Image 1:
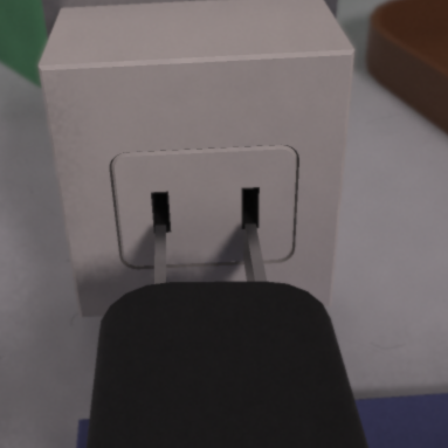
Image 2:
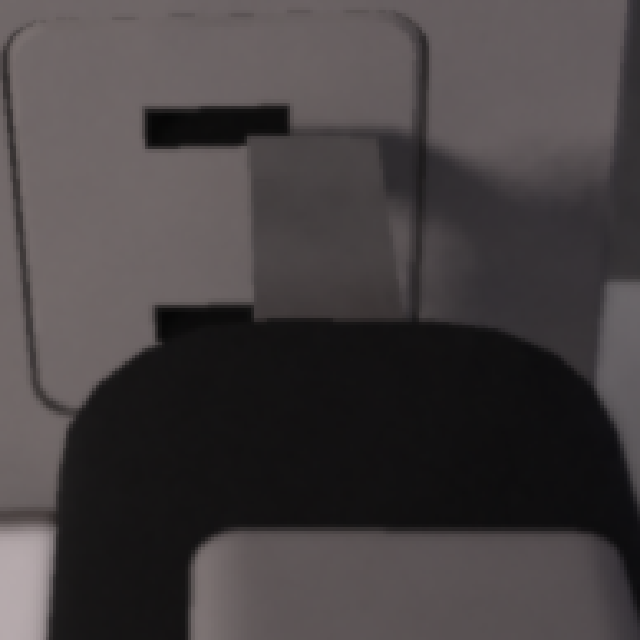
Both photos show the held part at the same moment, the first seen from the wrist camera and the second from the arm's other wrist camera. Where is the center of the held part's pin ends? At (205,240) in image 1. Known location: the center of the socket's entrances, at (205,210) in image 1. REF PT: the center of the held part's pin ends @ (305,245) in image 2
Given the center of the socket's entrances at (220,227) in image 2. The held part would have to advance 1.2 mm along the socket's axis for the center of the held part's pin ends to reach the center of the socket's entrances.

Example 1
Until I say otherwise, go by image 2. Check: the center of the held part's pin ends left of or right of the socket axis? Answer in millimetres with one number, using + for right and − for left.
+4.3
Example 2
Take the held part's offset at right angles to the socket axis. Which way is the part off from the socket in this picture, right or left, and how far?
Right, 4.3 mm
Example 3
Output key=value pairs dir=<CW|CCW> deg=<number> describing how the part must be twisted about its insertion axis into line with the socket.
dir=CCW deg=3
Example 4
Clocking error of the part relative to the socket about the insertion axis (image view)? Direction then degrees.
CW 3 deg
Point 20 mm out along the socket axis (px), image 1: (215,317)
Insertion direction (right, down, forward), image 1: [-0.01, -0.48, 0.88]
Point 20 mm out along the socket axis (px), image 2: (227,537)
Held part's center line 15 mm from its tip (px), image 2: (325,470)
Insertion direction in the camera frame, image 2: [-0.01, -0.48, 0.88]
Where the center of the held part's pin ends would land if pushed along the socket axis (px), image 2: (304,229)
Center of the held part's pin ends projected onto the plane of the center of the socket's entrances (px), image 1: (204,234)
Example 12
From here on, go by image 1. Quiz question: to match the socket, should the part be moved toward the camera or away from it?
Toward it
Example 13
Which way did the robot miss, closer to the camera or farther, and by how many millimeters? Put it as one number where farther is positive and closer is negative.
+4.3 mm
